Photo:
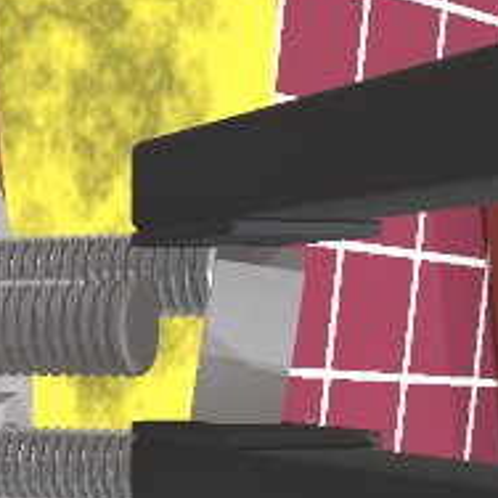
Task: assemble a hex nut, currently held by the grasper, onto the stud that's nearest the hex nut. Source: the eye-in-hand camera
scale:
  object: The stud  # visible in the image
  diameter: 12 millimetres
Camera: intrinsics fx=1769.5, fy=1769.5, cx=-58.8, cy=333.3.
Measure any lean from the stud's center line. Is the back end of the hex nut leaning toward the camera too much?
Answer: No
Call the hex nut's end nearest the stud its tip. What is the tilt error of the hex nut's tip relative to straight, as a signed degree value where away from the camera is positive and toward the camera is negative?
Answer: -18°
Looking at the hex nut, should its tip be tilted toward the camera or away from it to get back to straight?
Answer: away
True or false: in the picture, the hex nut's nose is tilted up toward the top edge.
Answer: True
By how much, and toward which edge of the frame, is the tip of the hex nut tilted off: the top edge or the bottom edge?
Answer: 9° toward the top edge
